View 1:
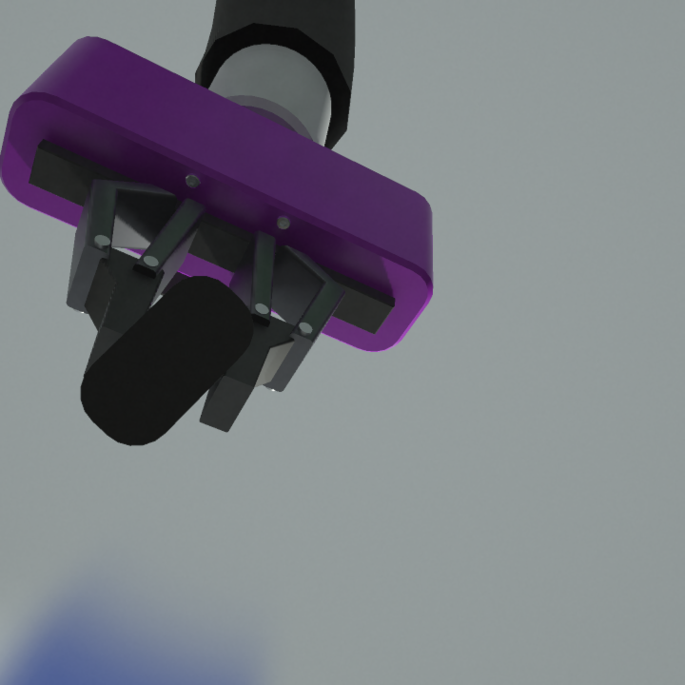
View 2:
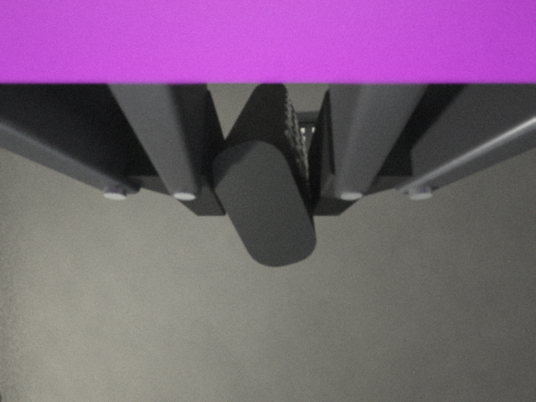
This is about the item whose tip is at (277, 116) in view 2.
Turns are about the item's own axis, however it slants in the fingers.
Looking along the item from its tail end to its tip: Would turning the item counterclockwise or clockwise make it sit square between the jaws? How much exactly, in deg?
22 degrees clockwise
